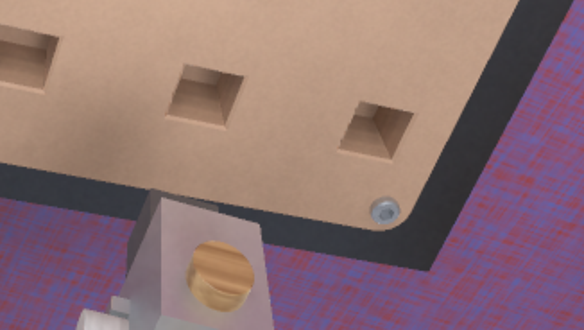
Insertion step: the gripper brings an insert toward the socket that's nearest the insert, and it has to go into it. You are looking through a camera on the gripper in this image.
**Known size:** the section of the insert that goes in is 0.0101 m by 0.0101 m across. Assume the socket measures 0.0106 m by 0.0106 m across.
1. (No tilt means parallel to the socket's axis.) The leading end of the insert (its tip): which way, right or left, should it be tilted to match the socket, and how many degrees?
Left, 4°
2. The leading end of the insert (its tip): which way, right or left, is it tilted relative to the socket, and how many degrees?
Right, 4°
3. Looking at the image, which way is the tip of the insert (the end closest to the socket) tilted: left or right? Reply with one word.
right
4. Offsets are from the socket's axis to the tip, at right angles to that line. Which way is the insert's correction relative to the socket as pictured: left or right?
Right
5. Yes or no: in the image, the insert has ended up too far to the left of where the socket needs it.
Yes
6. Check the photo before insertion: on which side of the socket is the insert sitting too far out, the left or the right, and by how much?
The left, 7.9 mm
